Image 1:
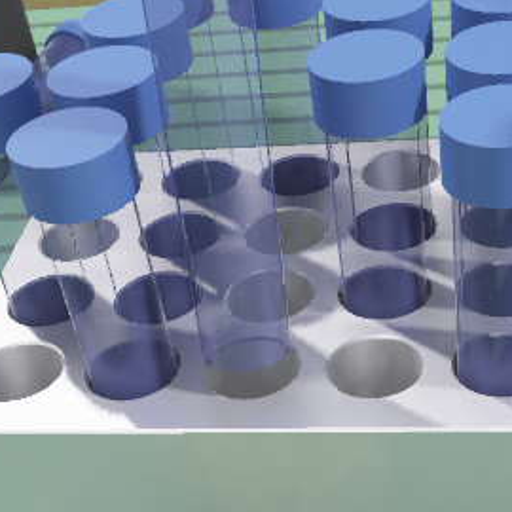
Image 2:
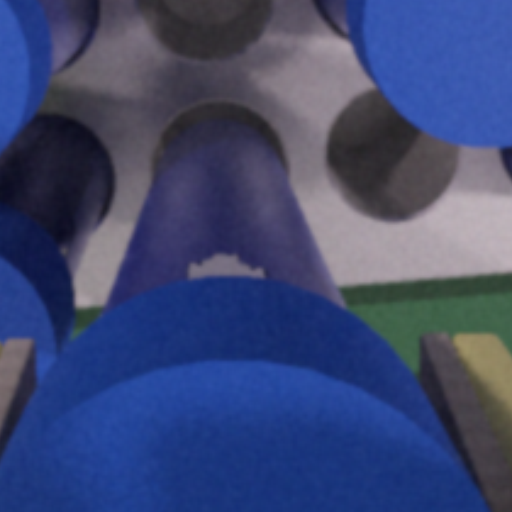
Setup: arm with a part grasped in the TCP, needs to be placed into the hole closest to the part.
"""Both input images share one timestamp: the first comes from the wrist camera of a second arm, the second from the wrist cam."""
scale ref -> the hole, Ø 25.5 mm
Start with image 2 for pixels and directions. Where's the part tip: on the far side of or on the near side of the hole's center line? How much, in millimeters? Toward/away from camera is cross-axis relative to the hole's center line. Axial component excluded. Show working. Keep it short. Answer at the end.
Image 2: leading end at (219, 183), hole at (219, 167)
Image 1: leading end at (247, 349), hole at (251, 367)
Let g be the gap along the axis, d the offset away from image 2's camera, and s the offset to the right in image 2
s ≈ 0.0 mm
In image 2 it looks 2.9 mm out along the axis: 0.27 g + 0.96 d = 2.9
In image 1 it looks 4.7 mm out along the axis: 0.79 g - 0.57 d - 0.21 s = 4.7
Solving: g = 6.8 mm, d = 1.1 mm
Answer: 1.1 mm to the far side

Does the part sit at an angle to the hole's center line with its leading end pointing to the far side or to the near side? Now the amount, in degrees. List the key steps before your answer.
Leading end at (219, 183)
50 mm back along its center line: (221, 255)
If it were straight, that would be at (220, 298)
The difference has a component of 42.4 px to the near side
At about 7.57 px/mm, that's 42.4 / 7.57 = 5.6 mm
Its rear end leans asin(5.6 / 50) = 6° that way, so its leading end points to the far side
Answer: 6° to the far side
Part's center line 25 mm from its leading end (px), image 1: (234, 264)
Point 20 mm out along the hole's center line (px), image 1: (240, 306)
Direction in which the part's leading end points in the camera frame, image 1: [0.09, 0.77, 0.63]
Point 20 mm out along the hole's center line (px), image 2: (219, 200)
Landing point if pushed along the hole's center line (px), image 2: (219, 173)
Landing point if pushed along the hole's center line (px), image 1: (250, 369)

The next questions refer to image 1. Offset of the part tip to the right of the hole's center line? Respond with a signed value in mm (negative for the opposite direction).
-0.4
